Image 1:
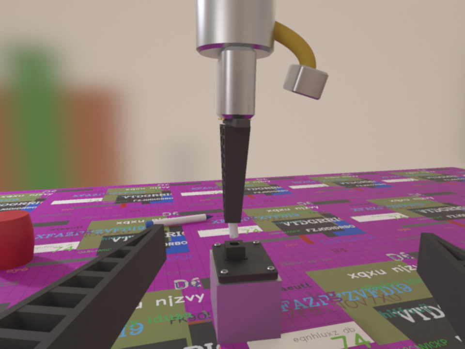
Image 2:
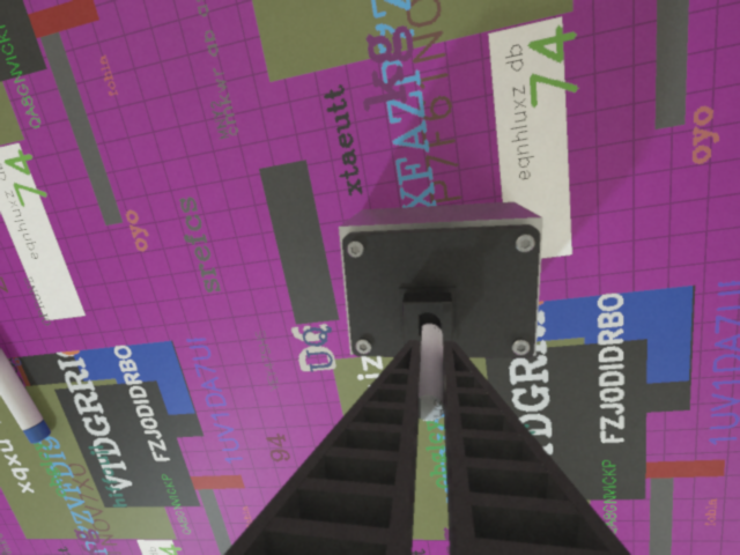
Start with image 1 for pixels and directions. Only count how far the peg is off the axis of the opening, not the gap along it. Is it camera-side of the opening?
Yes.

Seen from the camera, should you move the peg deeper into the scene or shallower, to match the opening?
Deeper

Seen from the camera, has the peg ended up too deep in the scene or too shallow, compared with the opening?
Too shallow

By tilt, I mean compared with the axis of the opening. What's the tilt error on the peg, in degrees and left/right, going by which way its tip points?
6° right

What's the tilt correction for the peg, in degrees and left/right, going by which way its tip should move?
6° left
